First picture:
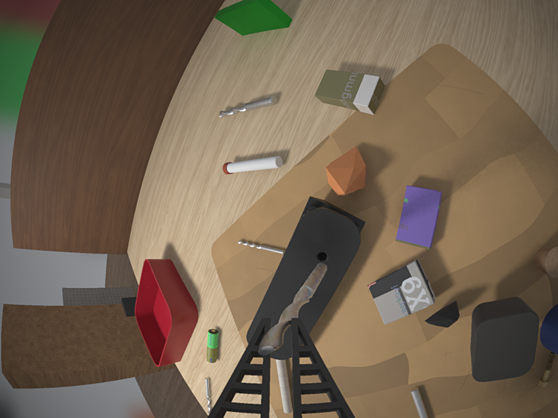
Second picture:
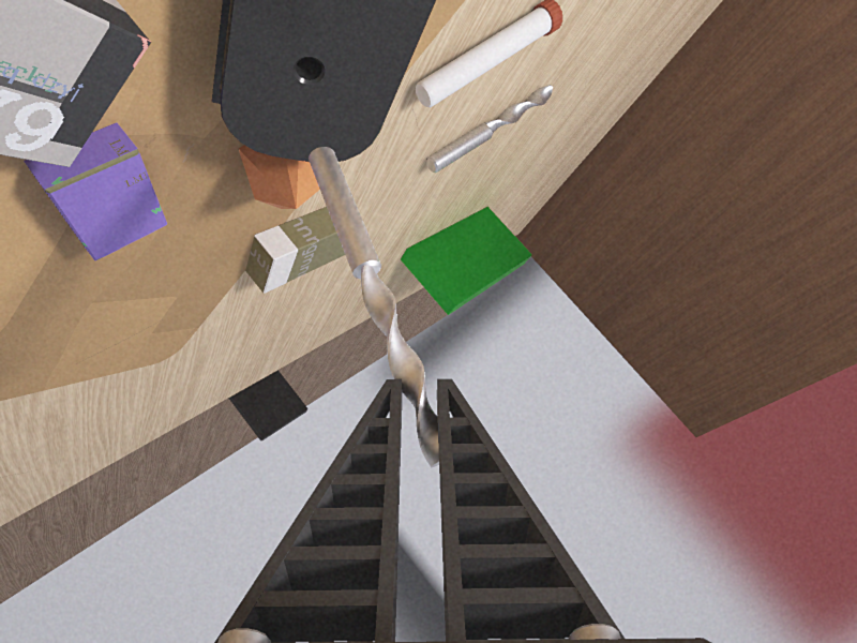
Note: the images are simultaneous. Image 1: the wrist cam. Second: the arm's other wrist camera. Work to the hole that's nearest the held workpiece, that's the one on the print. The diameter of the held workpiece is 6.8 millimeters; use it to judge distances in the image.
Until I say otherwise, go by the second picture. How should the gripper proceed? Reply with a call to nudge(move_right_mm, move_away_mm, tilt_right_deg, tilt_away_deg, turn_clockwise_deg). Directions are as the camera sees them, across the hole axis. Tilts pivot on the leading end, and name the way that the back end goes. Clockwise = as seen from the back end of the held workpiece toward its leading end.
nudge(-0.1, -3.1, -11, -1, 0)
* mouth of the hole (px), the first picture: (322, 257)
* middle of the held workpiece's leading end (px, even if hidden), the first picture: (322, 267)
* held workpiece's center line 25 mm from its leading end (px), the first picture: (312, 283)
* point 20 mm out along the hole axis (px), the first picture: (321, 267)
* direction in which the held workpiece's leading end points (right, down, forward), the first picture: [0.36, -0.10, 0.93]
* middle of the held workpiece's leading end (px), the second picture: (320, 155)
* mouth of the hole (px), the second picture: (309, 70)
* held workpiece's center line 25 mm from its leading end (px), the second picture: (351, 231)
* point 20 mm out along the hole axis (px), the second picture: (316, 122)
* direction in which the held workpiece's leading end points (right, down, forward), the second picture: [-0.37, -0.84, 0.40]
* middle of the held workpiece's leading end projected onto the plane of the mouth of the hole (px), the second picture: (310, 80)
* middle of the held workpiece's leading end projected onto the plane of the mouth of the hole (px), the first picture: (322, 253)
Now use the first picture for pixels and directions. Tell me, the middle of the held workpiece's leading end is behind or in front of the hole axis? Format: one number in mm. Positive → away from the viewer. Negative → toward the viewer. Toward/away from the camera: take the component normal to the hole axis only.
-3.1
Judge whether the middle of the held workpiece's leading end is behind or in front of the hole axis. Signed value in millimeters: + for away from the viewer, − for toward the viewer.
-3.1
